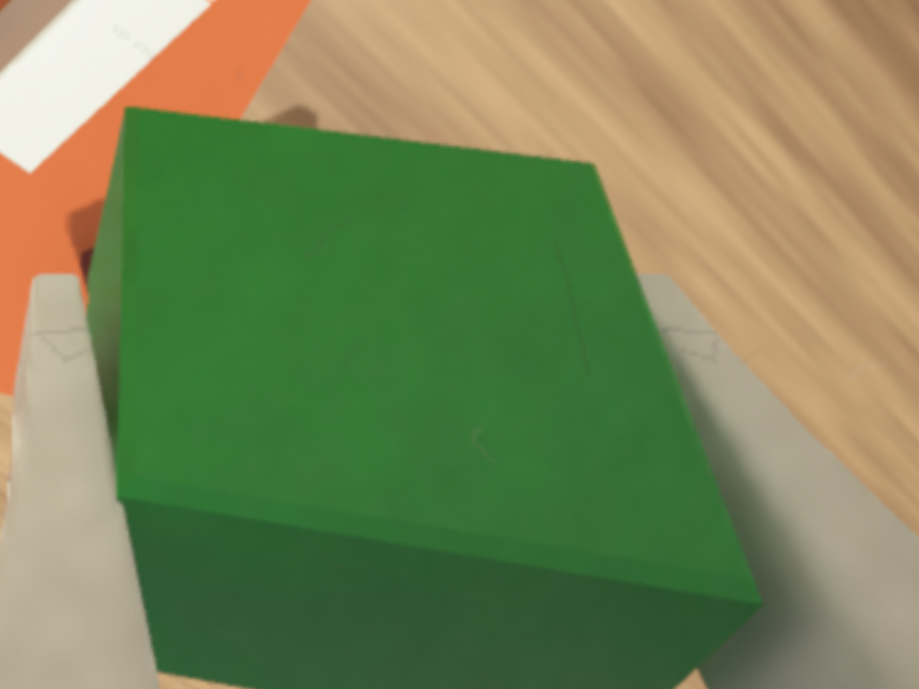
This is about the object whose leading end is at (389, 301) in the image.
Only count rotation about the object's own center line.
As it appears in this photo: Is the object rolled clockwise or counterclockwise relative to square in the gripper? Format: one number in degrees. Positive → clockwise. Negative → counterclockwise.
11
